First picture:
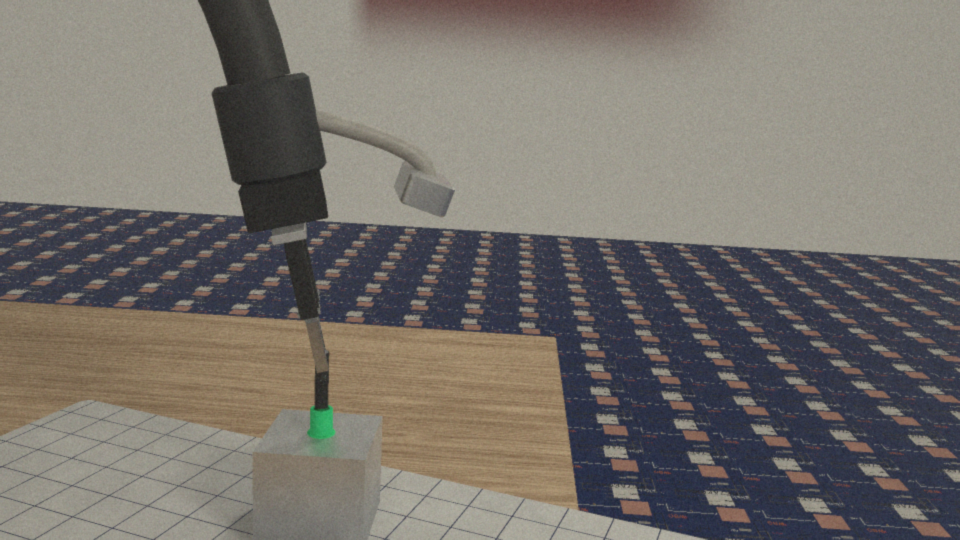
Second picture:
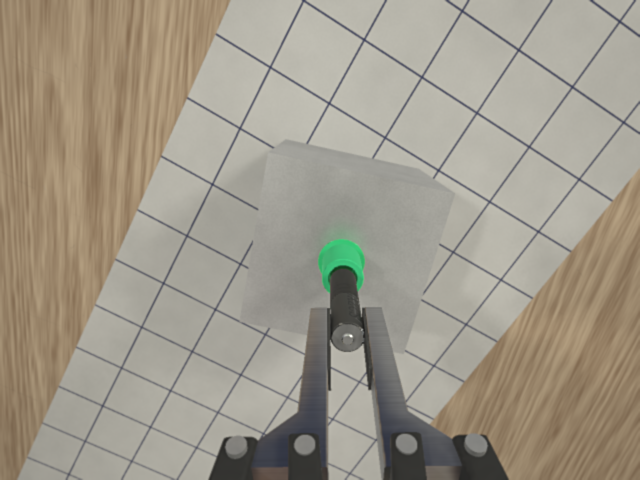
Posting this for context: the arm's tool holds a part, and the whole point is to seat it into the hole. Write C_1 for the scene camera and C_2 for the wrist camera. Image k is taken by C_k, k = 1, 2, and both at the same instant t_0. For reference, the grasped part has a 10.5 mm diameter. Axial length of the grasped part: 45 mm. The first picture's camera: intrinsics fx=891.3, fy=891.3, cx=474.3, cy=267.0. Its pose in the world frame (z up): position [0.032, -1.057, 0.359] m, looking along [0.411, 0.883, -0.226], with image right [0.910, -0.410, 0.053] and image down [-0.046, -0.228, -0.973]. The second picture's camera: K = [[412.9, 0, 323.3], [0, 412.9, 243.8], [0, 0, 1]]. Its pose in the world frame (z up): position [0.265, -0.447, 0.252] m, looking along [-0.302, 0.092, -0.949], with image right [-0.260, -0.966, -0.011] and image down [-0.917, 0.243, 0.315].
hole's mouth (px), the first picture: [321, 408]
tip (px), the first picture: [321, 406]
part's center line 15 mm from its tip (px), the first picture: [321, 388]
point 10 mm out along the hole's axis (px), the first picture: [321, 395]
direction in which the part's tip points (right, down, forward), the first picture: [-0.05, 0.97, 0.23]
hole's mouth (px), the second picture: [342, 278]
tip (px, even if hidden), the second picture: [342, 280]
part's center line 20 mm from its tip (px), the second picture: [344, 302]
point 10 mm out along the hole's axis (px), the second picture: [343, 289]
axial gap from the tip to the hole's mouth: 1.1 mm
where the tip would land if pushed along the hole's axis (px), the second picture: [342, 279]
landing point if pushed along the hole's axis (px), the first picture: [321, 408]
